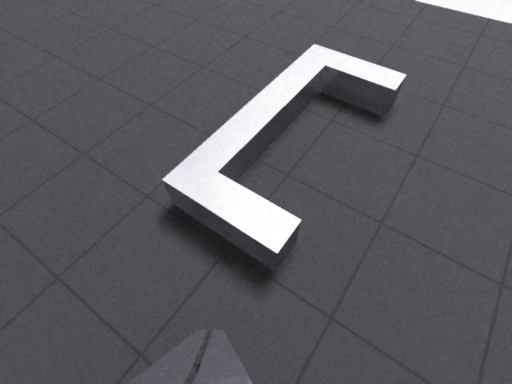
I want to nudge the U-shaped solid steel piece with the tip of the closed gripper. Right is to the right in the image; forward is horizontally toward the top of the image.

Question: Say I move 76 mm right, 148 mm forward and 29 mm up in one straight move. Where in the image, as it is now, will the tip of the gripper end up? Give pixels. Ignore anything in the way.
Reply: [360, 47]

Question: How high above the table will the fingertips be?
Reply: 36 mm

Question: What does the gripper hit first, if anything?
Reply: The U-shaped solid steel piece
